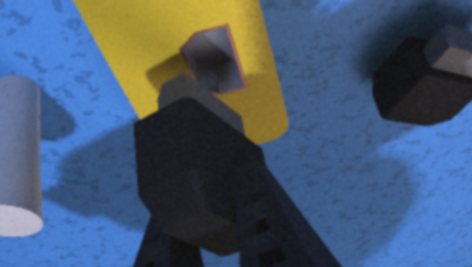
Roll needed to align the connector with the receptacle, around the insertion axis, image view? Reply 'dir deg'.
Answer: cw 21
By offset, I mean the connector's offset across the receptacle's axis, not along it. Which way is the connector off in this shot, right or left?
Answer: It's off to the left.
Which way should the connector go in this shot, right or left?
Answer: It should go right.
